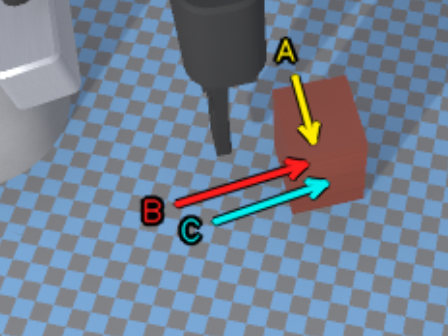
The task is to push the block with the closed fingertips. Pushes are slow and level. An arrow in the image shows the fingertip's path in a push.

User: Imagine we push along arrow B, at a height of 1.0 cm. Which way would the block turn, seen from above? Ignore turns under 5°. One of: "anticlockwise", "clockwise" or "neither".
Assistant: neither
